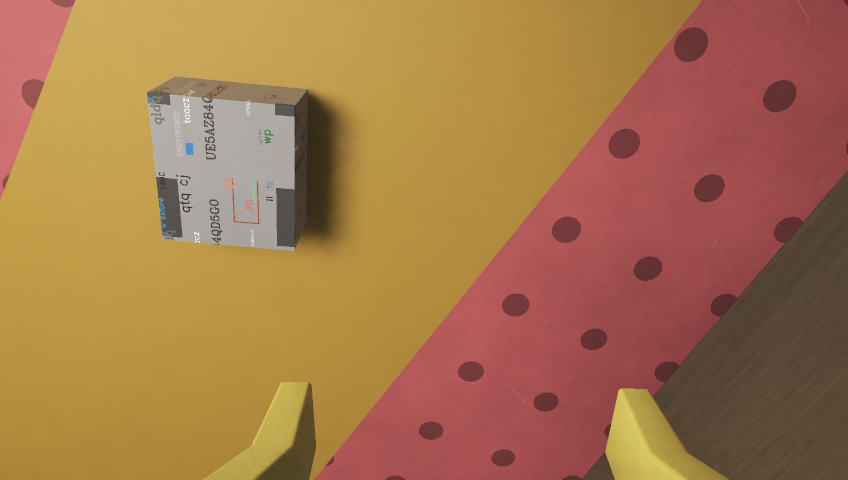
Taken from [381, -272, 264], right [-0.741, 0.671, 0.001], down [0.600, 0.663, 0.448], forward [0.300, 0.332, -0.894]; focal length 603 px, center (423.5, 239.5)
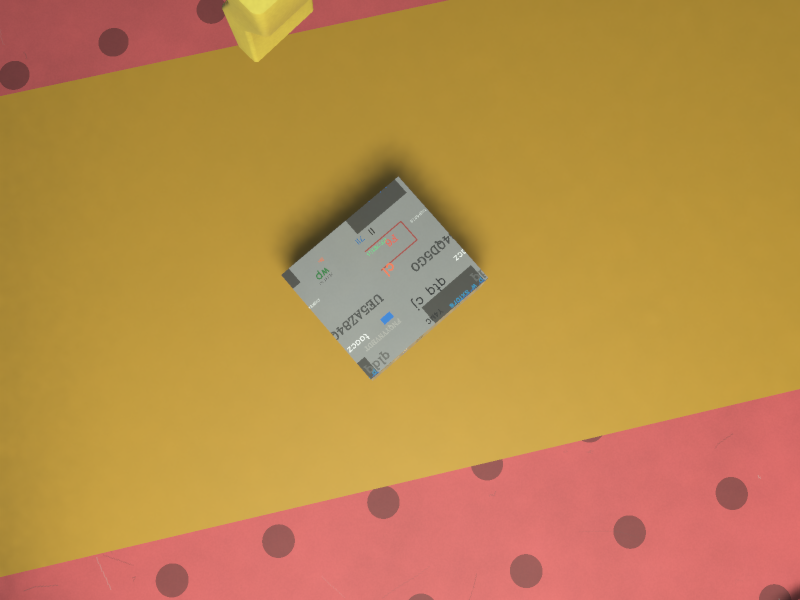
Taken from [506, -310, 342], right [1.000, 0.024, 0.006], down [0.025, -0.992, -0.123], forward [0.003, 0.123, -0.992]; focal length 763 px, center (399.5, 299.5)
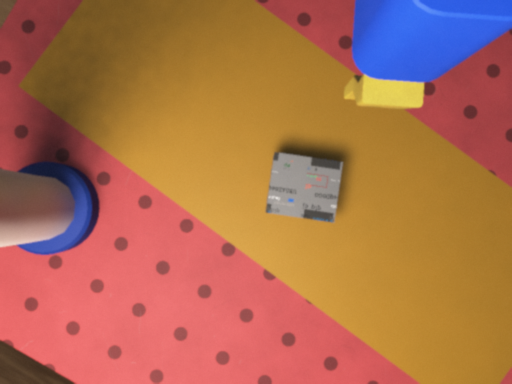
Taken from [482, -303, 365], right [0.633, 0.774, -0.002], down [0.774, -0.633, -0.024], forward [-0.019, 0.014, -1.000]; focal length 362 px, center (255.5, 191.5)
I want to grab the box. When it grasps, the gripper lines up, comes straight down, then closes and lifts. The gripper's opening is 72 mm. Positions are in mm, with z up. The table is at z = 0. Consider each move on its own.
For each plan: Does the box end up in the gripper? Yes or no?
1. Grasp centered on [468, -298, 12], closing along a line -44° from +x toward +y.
No
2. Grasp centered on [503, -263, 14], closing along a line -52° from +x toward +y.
Yes
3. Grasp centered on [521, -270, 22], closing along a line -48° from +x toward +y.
No
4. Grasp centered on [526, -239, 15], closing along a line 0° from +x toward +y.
No
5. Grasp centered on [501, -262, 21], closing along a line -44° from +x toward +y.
Yes
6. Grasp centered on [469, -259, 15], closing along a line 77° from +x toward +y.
No
